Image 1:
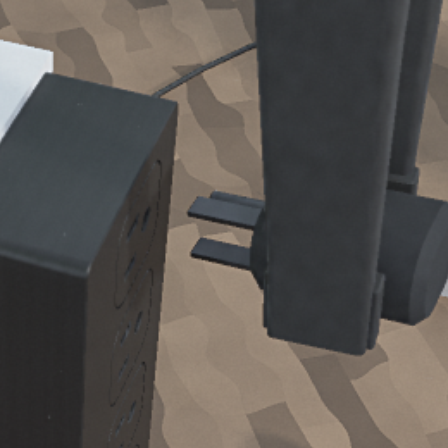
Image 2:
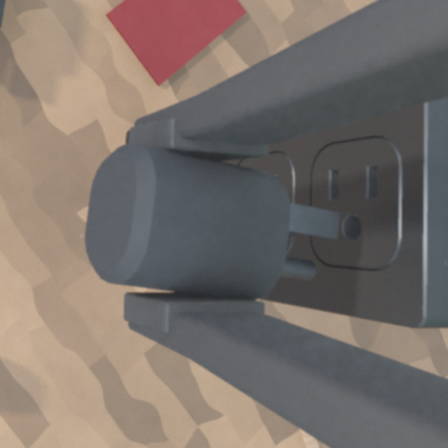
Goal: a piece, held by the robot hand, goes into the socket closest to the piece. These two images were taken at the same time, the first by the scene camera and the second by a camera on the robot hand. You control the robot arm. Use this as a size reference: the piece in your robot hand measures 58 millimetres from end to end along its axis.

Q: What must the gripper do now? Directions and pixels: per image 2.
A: Swing the piece's rear end 6° down in the image and 8° away from the camera, pivoting on its tip. Move the piece 11 mm up in the image and 2 mm away from the camera. Then push it straight in.
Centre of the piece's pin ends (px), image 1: [201, 213]
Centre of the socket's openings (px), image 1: [138, 234]
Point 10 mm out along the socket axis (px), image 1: [178, 245]
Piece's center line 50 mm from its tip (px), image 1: [408, 258]
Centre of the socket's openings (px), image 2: [351, 203]
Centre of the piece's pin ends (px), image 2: [312, 246]
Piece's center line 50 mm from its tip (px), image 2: [139, 216]
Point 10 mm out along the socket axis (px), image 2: [317, 202]
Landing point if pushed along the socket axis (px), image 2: [356, 247]
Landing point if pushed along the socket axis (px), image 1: [153, 201]
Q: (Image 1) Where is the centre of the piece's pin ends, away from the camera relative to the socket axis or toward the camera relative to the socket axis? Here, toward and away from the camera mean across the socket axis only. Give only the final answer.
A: Away
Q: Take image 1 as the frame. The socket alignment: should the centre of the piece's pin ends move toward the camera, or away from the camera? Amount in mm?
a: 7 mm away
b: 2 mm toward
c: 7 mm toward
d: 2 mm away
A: c
